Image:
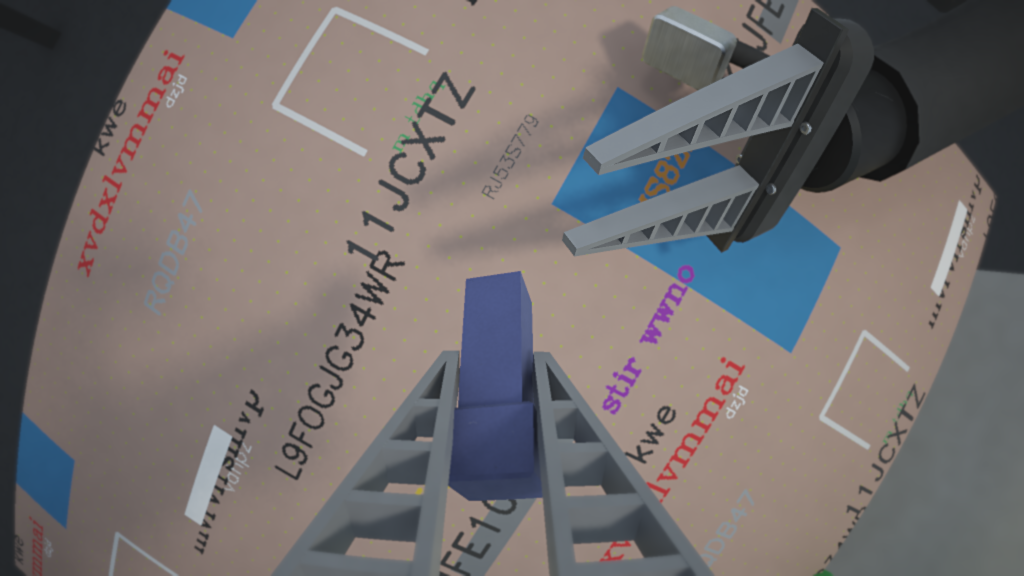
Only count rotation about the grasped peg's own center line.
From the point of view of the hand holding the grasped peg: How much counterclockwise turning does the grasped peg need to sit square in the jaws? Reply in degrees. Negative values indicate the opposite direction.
-15
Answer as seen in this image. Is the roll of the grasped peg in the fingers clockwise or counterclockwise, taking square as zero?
Counterclockwise
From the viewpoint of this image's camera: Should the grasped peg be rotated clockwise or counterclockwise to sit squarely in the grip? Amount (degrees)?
15° clockwise
